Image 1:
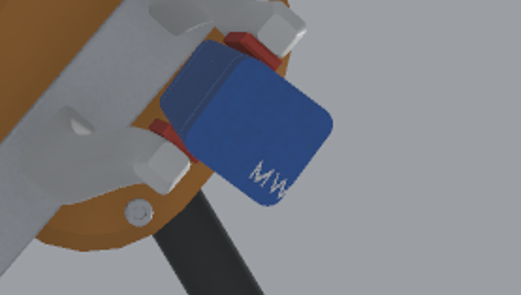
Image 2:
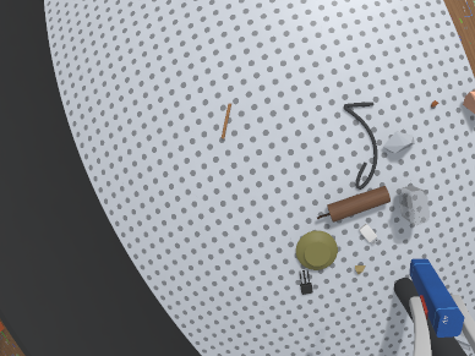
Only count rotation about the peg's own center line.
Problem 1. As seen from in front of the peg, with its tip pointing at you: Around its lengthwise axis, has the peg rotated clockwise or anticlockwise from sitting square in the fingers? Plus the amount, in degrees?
anticlockwise, 4°
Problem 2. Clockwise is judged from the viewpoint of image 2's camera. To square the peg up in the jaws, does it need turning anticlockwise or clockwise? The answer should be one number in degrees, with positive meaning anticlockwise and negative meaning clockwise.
4
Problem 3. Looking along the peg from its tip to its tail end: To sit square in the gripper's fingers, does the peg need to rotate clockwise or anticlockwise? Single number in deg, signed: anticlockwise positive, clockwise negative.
-4
